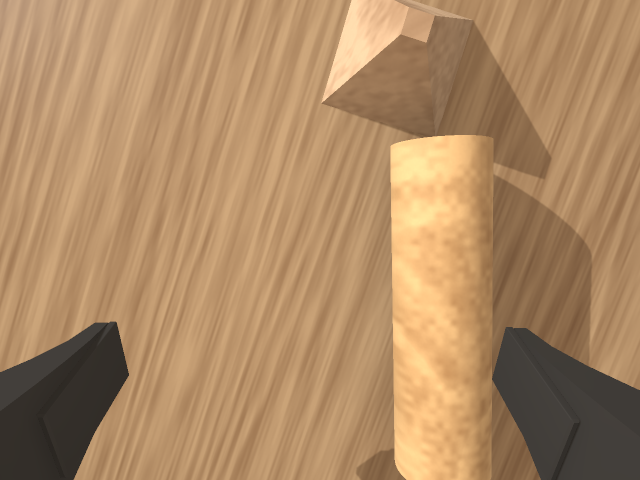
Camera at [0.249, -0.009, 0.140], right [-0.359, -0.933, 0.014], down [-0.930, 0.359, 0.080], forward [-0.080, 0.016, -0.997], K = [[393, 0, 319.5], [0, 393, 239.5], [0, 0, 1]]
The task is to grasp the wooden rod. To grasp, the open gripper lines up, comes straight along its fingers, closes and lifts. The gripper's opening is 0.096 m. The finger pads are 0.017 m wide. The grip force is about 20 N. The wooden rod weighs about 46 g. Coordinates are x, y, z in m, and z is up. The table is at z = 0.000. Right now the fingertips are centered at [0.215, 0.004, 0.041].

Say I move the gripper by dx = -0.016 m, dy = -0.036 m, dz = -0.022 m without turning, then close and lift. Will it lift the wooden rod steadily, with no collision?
Yes.

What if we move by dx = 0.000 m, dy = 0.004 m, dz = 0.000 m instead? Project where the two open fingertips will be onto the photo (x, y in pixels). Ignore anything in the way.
[110, 353] and [484, 358]

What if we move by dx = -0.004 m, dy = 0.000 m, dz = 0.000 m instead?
[129, 361] and [502, 365]

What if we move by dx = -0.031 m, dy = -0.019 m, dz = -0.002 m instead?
[238, 427] and [598, 430]

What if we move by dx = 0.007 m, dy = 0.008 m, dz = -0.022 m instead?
[126, 313] and [436, 317]
